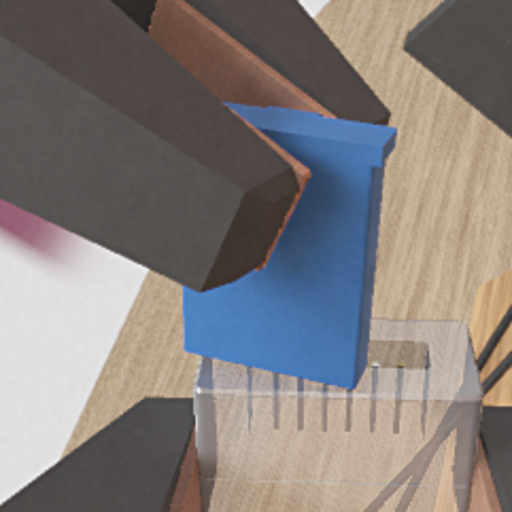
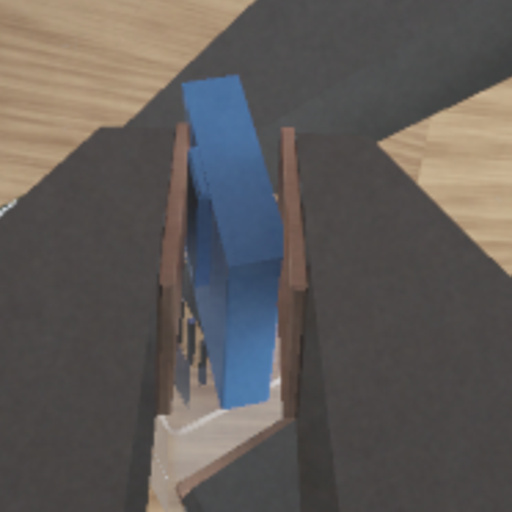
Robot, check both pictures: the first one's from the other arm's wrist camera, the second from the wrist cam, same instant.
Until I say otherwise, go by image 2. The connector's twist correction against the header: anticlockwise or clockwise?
The twist correction is anticlockwise.
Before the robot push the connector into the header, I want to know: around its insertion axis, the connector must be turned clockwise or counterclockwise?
Counterclockwise
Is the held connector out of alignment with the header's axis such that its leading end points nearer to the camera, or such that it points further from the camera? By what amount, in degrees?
2° nearer
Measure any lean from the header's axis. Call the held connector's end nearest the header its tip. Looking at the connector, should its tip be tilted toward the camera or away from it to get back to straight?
away
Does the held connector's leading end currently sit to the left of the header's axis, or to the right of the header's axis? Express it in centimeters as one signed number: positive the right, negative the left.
0.6
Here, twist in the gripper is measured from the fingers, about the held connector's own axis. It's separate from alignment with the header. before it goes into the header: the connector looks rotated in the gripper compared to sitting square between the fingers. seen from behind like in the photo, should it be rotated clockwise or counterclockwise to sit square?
clockwise
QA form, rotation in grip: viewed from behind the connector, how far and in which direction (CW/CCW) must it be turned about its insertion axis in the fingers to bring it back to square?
14° CW
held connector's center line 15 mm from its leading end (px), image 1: x=278, y=245
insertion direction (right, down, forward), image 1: [-0.01, 0.86, 0.51]
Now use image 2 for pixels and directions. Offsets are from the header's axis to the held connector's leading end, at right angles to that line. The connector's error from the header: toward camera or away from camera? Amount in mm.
Toward camera, 5 mm.
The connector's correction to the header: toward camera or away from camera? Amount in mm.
Away from camera, 5 mm.
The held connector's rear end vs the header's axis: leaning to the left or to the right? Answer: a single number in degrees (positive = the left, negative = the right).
0
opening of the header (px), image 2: x=174, y=283
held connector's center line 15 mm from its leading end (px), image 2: x=229, y=246
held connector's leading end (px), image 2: x=224, y=322
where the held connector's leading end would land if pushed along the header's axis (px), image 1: x=275, y=363
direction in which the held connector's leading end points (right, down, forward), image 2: [-0.06, 0.73, 0.69]
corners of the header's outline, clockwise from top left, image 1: x=250, y=336, x=427, y=341, x=431, y=369, x=245, y=364
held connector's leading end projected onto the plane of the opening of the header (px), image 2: x=224, y=324
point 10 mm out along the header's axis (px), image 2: x=175, y=236
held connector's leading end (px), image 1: x=274, y=359
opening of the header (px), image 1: x=338, y=352
